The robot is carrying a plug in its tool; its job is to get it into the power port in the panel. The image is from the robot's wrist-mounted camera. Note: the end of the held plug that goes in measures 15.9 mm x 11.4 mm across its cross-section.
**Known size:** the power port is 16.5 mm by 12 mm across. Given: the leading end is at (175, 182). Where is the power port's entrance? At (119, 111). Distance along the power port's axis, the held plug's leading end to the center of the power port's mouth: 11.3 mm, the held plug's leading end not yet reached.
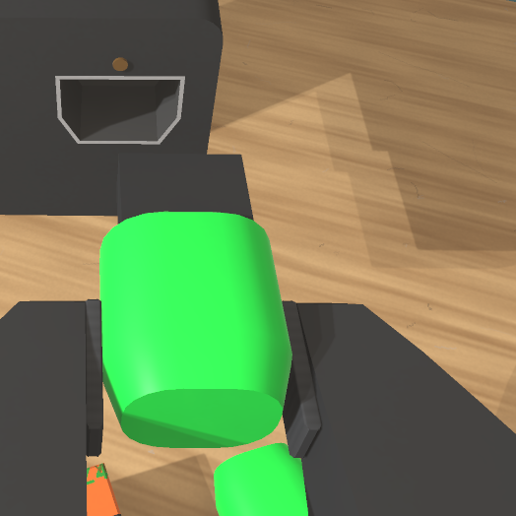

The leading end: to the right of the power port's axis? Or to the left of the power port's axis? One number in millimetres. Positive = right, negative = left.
7.4
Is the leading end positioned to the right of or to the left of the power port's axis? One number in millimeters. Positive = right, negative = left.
7.4
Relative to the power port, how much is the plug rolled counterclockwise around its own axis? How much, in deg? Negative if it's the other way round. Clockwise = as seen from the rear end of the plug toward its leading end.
-2
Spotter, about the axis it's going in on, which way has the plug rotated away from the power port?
Clockwise
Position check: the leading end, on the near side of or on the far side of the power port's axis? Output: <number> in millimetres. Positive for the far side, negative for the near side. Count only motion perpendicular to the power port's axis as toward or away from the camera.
2.9
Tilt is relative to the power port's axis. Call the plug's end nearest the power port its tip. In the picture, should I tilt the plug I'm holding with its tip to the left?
No
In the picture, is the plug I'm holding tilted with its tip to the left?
Yes
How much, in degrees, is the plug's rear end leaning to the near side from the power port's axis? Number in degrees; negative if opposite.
2
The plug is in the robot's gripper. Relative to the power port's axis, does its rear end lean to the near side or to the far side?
Near side
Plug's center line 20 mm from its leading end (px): (188, 305)
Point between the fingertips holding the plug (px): (187, 316)
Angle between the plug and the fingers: 0 degrees
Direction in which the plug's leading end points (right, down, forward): [0.00, -0.75, 0.66]
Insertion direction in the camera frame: [0.02, -0.77, 0.63]
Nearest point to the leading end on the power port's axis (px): (119, 170)
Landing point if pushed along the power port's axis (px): (171, 123)
